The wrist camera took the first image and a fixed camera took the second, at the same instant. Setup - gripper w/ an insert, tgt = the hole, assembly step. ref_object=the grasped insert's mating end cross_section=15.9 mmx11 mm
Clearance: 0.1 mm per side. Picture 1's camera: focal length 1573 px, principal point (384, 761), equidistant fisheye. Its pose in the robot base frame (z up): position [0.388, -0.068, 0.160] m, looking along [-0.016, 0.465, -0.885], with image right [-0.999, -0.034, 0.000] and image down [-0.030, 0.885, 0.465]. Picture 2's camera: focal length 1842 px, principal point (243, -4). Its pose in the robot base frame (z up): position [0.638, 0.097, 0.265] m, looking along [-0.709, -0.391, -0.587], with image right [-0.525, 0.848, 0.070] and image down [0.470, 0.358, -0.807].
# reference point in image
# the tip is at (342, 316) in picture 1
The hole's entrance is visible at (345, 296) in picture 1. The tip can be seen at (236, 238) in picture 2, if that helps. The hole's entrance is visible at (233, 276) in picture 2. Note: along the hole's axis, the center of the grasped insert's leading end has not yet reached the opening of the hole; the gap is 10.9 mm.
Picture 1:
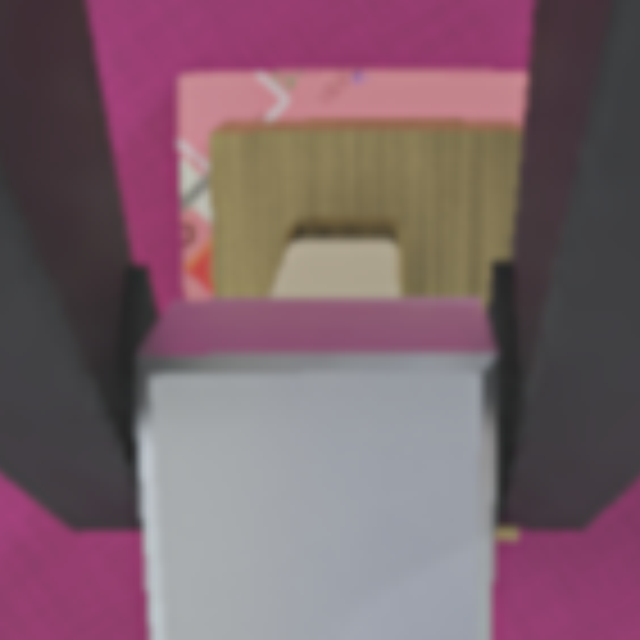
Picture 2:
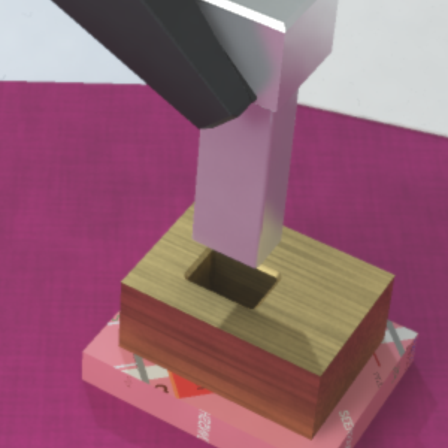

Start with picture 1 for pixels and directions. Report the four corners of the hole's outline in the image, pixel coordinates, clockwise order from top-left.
(293, 225), (397, 225), (396, 367), (295, 367)

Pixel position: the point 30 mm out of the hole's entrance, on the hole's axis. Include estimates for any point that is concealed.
(337, 356)

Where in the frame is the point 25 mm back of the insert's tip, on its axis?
(335, 373)

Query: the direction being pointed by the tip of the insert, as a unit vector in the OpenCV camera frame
[0.00, -0.47, 0.88]

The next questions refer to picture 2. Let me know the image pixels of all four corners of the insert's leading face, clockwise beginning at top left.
(217, 208), (282, 238), (257, 269), (190, 238)

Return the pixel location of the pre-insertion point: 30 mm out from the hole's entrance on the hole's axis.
(242, 169)

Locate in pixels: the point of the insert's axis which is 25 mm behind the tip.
(245, 147)

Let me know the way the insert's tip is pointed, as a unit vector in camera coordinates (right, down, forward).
[-0.07, 0.81, 0.59]

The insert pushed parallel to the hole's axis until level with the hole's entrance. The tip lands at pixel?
(233, 276)

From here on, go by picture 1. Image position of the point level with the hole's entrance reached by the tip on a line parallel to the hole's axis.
(345, 297)

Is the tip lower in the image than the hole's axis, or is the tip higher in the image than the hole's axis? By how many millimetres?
0.1 mm lower

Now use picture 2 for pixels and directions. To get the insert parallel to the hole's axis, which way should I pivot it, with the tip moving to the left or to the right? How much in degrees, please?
0°

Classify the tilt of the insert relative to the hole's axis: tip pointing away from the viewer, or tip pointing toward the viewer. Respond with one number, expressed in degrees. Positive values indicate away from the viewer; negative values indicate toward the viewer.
0
